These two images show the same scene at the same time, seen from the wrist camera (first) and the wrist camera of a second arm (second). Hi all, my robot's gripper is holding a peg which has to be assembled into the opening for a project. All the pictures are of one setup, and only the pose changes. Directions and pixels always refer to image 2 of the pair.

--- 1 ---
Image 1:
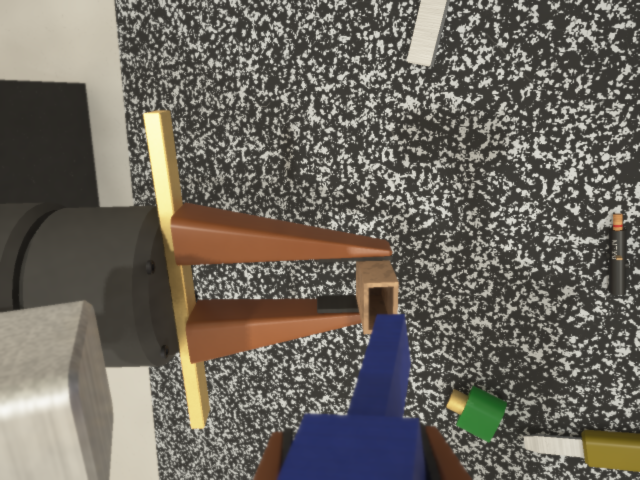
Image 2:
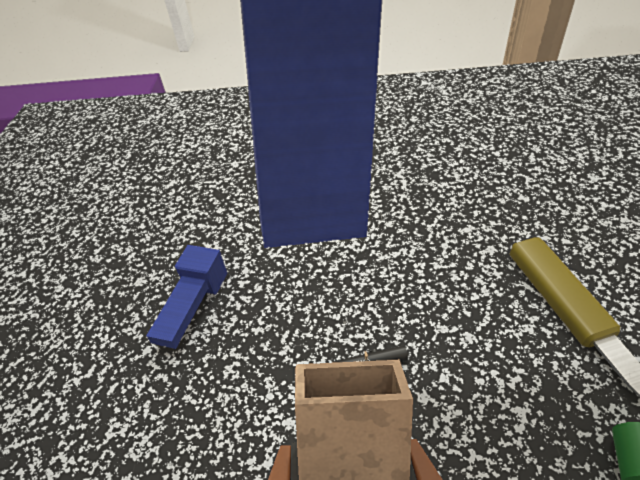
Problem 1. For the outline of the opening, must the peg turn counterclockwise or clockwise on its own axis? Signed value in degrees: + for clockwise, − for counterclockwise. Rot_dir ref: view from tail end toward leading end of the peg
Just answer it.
8
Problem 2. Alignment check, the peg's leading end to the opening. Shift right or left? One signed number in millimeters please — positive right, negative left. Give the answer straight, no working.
6
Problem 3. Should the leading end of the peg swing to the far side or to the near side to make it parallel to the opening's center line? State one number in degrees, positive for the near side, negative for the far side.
16
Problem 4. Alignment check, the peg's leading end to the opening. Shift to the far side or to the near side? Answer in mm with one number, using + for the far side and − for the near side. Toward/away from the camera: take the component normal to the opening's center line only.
1

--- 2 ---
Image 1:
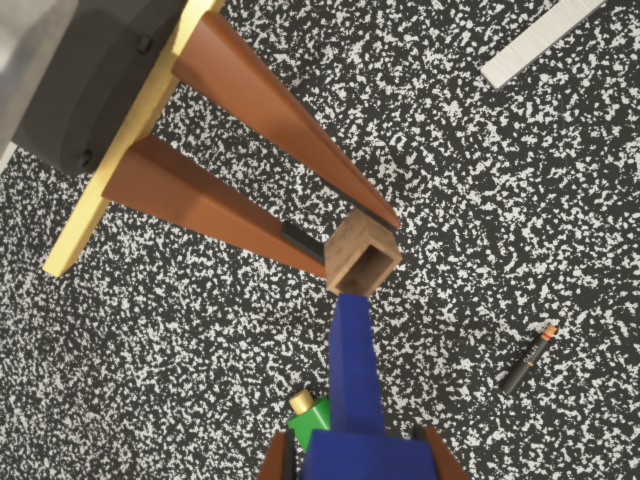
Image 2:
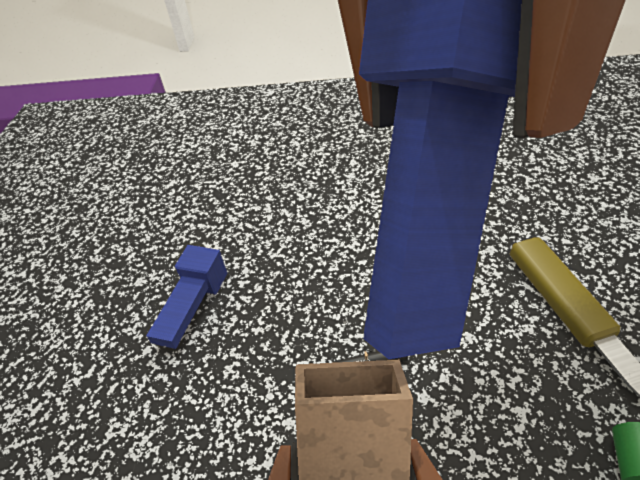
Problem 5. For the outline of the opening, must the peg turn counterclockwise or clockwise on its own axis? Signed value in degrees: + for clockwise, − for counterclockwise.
26
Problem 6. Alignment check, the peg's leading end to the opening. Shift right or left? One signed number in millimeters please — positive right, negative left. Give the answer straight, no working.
-11
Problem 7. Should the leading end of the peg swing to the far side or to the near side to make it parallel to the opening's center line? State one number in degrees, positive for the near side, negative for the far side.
-6
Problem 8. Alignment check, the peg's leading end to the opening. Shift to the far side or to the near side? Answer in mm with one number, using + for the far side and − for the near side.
-4

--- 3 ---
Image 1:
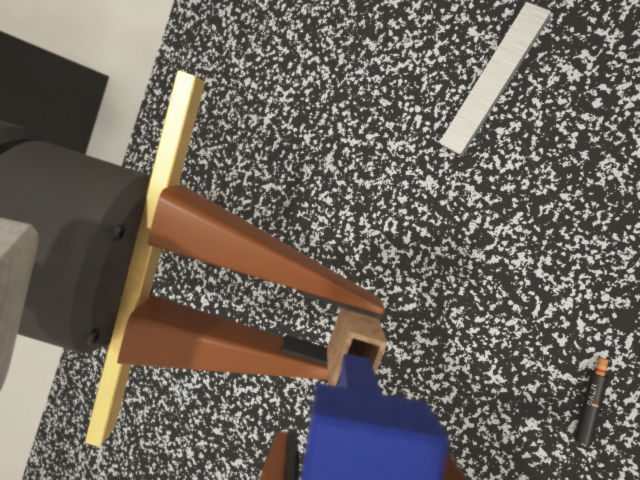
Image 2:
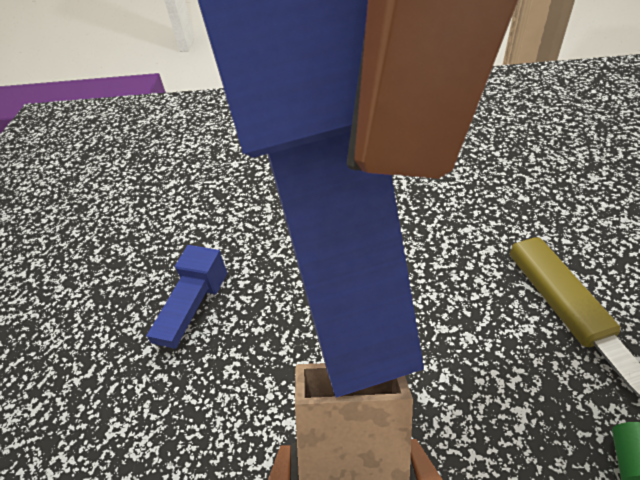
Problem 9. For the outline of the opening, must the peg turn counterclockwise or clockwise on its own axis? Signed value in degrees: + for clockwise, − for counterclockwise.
9
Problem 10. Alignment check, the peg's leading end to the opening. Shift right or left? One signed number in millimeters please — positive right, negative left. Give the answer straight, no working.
-4
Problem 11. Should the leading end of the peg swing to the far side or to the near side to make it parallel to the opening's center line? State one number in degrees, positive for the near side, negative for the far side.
6
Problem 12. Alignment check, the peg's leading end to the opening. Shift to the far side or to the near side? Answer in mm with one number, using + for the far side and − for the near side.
0

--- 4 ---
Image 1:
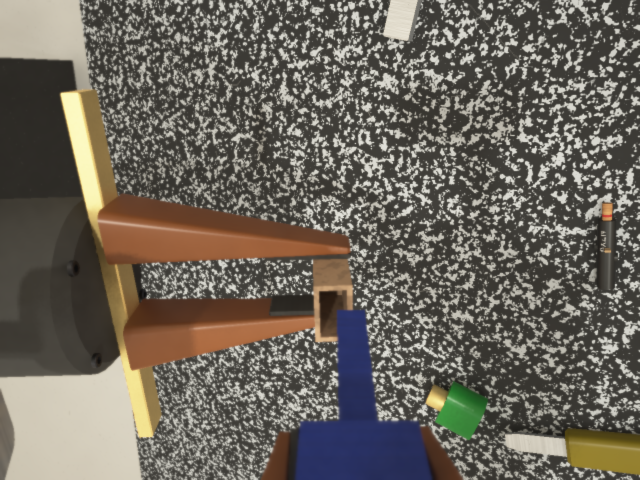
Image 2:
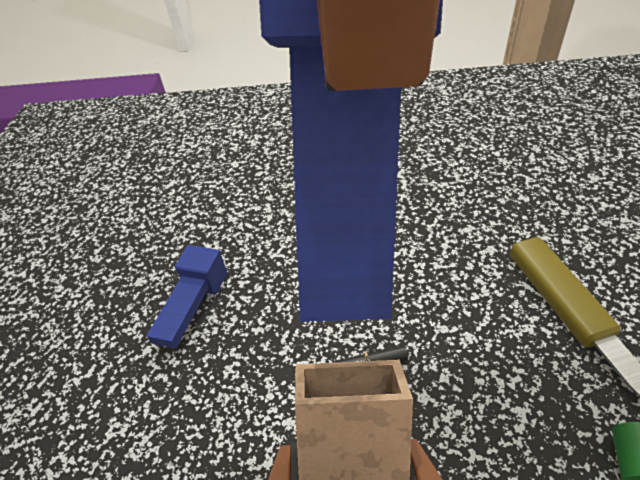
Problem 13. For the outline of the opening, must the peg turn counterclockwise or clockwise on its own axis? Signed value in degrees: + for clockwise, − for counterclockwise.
0
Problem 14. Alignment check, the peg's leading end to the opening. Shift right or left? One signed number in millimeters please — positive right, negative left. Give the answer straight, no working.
1
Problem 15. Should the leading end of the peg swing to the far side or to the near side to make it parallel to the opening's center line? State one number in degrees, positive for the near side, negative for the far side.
3
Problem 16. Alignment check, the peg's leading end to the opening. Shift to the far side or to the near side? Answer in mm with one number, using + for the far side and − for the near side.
-4
